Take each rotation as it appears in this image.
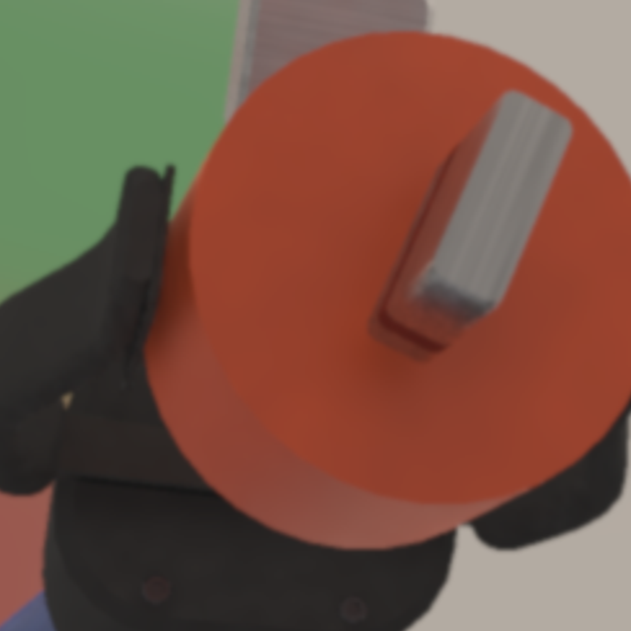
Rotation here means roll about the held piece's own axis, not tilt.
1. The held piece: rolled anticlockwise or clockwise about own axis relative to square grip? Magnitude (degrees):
Clockwise, 18 deg
